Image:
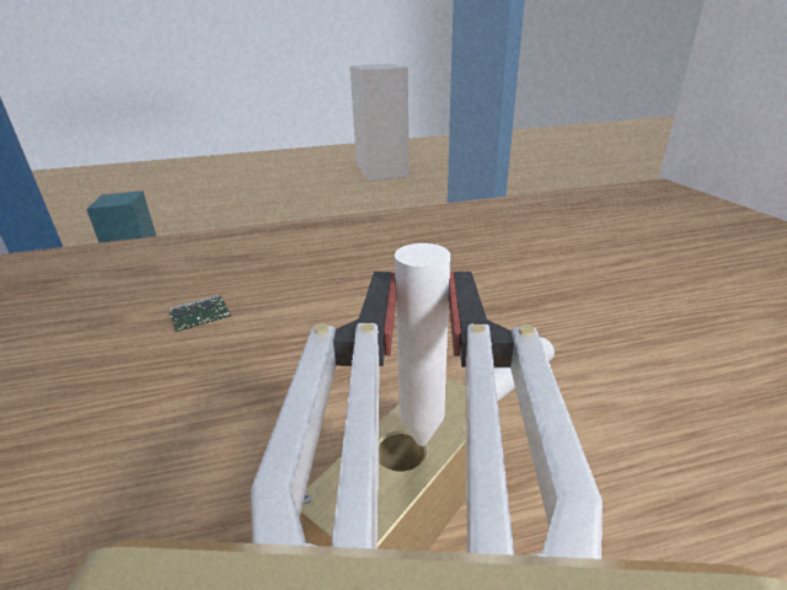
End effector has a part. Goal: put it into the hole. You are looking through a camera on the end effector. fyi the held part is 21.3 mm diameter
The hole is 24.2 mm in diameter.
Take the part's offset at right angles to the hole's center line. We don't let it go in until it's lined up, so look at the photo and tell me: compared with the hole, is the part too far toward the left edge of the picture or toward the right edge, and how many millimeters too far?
Toward the right edge, 11 mm

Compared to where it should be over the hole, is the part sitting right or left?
right

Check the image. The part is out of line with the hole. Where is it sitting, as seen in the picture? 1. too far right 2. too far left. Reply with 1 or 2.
1
